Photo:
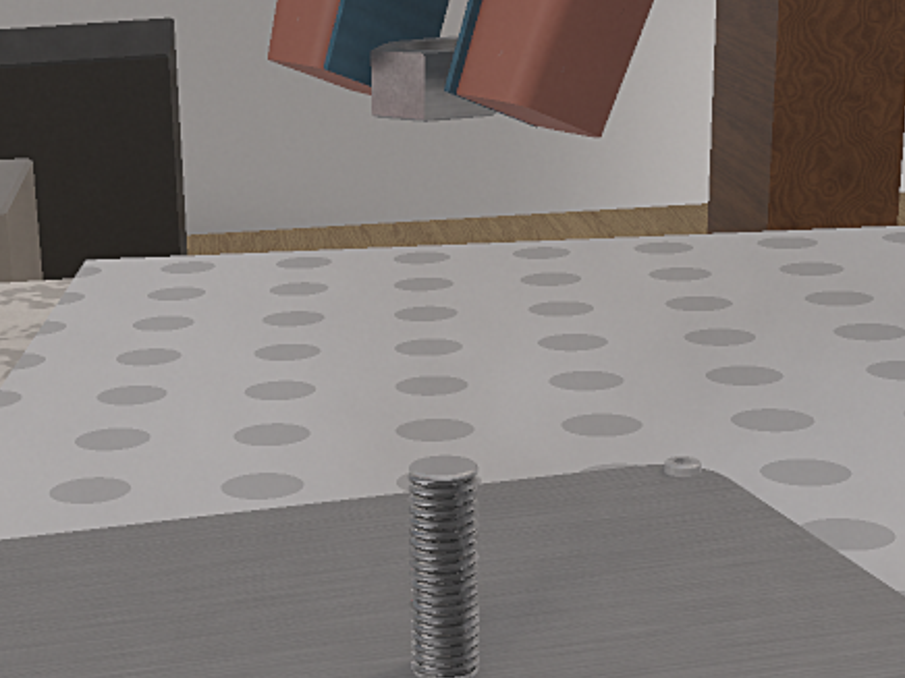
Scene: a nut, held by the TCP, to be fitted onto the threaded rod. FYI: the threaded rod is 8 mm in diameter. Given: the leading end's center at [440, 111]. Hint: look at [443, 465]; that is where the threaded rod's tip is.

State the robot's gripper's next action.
It's lined up and straight, so push it straight on.
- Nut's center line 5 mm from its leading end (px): [440, 62]
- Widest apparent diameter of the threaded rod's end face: 69 px
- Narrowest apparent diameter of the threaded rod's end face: 21 px
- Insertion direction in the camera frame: [0.07, 0.93, 0.36]
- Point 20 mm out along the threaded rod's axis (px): [441, 289]
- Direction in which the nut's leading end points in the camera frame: [0.07, 0.93, 0.36]
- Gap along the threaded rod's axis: 38.8 mm
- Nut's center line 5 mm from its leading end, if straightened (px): [440, 62]
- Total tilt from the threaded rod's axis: 0°
